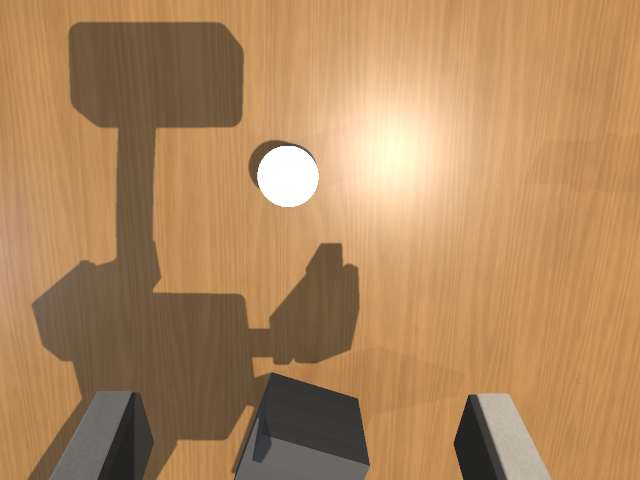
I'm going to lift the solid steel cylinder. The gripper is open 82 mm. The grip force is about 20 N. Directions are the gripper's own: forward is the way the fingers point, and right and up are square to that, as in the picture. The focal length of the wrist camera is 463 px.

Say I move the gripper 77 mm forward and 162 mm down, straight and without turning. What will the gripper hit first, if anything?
Nothing

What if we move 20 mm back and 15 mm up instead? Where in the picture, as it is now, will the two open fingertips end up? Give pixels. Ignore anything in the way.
[105, 458] and [499, 459]

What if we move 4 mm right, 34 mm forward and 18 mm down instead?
[197, 364] and [434, 366]

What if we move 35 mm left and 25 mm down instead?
[39, 470] and [324, 471]

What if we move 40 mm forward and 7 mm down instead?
[186, 328] and [425, 330]
